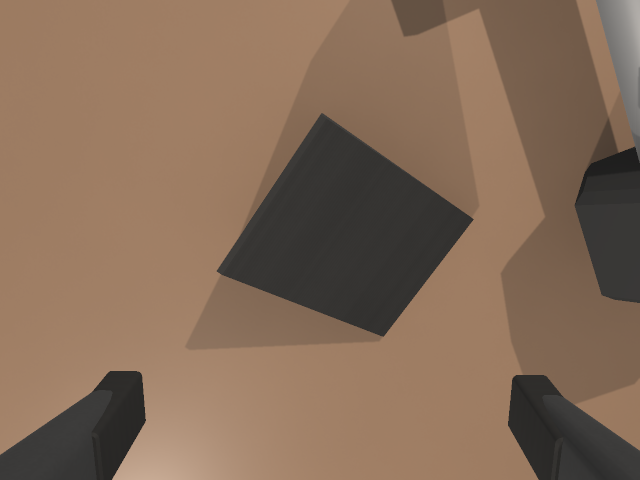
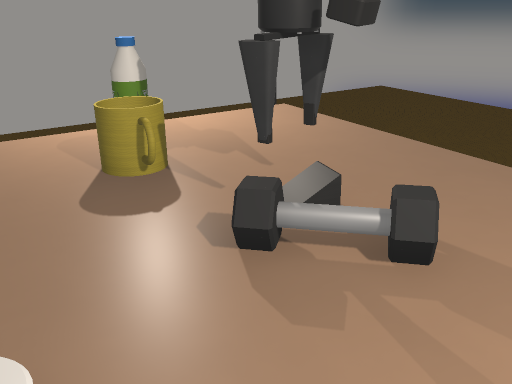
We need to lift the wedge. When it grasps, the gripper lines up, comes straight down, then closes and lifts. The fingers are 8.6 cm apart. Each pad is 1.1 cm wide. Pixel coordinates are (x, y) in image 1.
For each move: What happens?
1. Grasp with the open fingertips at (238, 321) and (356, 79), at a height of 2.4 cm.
It's held firmly, and lifts cleanly.
